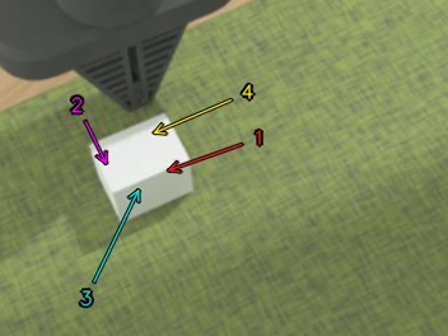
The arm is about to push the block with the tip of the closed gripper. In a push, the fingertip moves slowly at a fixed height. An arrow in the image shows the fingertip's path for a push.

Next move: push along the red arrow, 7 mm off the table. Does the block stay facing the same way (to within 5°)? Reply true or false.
true
